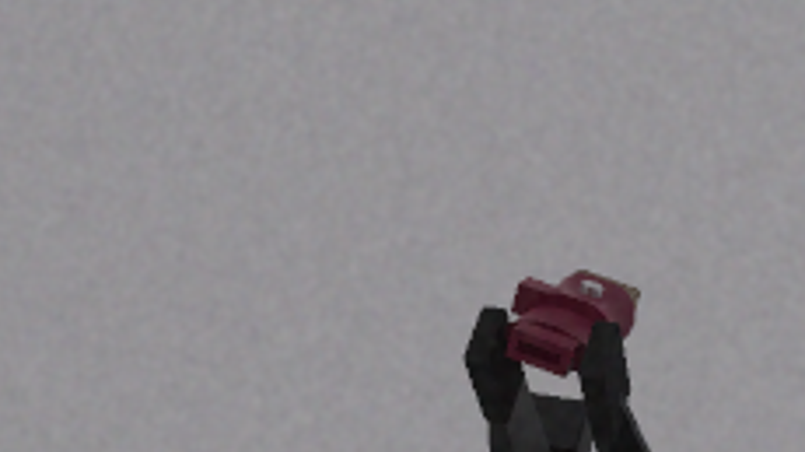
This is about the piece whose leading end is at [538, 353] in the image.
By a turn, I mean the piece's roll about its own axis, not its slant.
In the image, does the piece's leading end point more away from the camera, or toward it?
Toward
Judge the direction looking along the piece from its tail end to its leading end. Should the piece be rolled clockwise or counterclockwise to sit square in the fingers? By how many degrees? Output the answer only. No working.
Clockwise, 13°
